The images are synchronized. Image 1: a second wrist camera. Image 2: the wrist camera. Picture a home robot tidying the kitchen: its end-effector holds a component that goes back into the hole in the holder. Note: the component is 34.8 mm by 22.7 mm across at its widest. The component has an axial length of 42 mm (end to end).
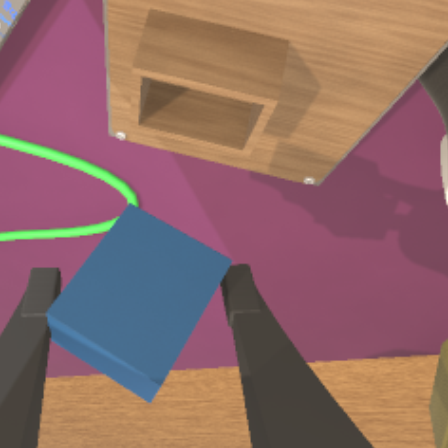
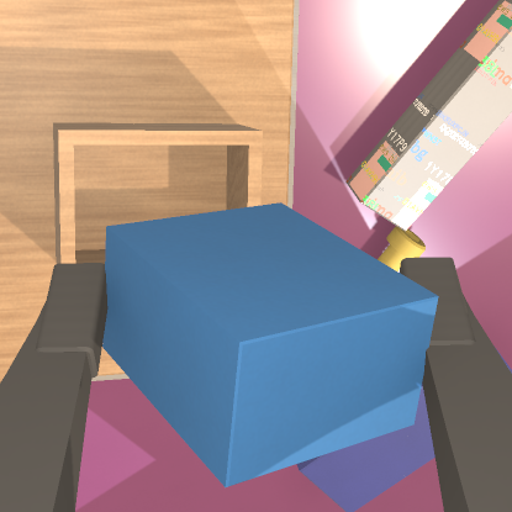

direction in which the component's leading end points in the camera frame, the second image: [-0.54, -0.36, 0.76]
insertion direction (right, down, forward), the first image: [0.24, -0.92, 0.30]

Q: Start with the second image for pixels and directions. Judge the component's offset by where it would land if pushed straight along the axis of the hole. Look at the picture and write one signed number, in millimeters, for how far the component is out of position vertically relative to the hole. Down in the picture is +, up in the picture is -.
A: +3 mm

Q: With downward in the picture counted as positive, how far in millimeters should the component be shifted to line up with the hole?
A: -3 mm
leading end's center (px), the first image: [174, 249]
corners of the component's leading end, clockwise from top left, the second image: [105, 225], [280, 202], [268, 311], [101, 346]

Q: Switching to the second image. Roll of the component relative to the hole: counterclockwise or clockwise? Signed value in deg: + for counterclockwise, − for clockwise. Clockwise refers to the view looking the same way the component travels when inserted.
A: 0.9
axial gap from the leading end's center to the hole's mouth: 51 mm
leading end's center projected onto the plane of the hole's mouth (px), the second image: [149, 221]

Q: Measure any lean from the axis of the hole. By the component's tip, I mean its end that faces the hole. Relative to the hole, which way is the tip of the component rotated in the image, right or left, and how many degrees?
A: Left, 17.3 degrees

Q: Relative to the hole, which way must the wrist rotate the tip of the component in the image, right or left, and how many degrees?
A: Right, 17.3 degrees
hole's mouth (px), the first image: [196, 116]
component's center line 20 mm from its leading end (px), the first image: [141, 298]
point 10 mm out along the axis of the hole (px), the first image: [190, 140]

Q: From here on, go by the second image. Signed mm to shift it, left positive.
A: -3 mm

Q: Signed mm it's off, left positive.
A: 3 mm
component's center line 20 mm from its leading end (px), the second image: [253, 320]
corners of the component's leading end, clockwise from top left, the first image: [130, 202], [233, 259], [214, 291], [124, 240]
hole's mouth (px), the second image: [163, 206]
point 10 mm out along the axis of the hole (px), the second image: [171, 213]
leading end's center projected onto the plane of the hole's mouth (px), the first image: [206, 112]
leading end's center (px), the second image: [193, 272]

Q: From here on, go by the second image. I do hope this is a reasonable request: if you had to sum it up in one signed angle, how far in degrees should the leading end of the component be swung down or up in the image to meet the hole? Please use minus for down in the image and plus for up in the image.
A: -11.7°

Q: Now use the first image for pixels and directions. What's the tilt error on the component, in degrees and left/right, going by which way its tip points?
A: 17.3° right

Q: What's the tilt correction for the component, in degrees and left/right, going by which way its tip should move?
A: 17.3° left
